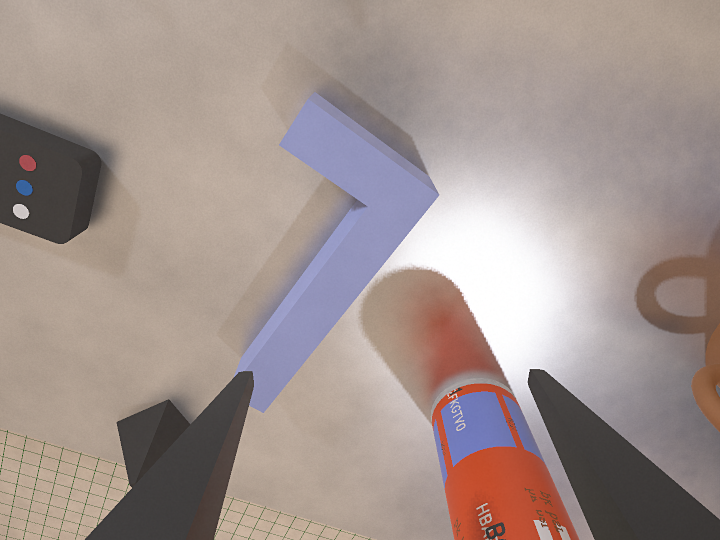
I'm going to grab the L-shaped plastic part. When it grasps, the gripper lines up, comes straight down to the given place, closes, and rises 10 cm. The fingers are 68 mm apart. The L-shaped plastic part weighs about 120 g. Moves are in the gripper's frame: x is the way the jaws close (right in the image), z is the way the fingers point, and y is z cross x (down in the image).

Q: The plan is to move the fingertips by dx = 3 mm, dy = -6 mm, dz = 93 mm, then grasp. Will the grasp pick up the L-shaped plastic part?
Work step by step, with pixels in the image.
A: Open fingertips: (302, 227) and (465, 225)
Their height above the table: 37 mm
Way in: clear.
Between the pads: nothing. They close 6 mm short of it.
Answer: No.

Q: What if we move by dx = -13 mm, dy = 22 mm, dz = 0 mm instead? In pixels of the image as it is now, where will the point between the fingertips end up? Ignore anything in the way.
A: (340, 444)

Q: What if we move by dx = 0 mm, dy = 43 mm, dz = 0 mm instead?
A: (387, 498)

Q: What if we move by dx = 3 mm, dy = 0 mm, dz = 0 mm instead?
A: (404, 376)
